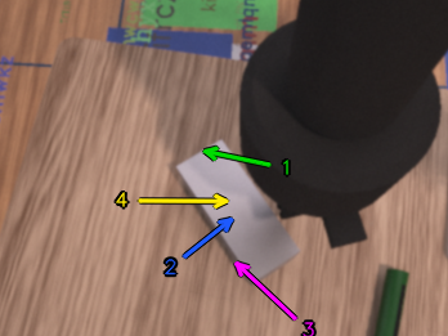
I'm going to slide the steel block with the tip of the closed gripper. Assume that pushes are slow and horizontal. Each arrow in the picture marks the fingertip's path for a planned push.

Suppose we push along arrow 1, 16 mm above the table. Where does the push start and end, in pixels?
From (268, 164) to (205, 151)

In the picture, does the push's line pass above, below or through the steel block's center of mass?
Above it

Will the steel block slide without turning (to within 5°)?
No.
